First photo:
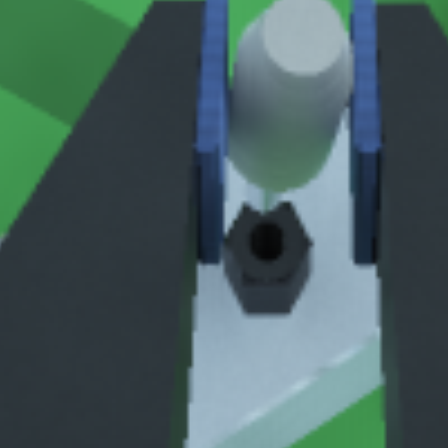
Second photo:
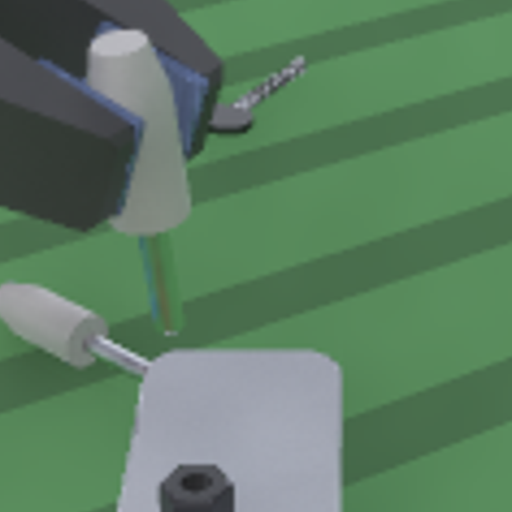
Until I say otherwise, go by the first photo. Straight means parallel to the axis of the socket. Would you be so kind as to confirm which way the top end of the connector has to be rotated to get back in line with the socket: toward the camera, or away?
Away

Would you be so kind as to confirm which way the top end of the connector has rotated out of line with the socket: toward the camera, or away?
Toward

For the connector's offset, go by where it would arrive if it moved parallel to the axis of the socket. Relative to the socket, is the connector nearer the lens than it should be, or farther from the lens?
Nearer

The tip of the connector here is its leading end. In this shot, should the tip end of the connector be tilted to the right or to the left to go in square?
It should be tilted to the right.

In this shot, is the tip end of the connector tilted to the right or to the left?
It's tilted to the left.

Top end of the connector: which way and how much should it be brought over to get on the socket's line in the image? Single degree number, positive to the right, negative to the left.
-5.0°
